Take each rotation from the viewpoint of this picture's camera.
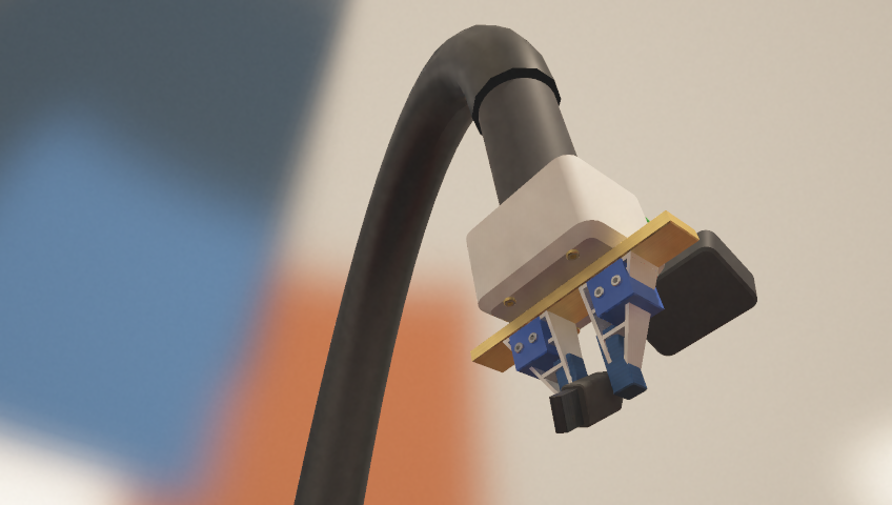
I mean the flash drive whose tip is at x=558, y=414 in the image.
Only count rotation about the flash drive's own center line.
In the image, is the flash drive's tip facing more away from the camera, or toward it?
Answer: toward

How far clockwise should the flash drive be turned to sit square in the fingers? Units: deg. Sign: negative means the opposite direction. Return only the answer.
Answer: -23
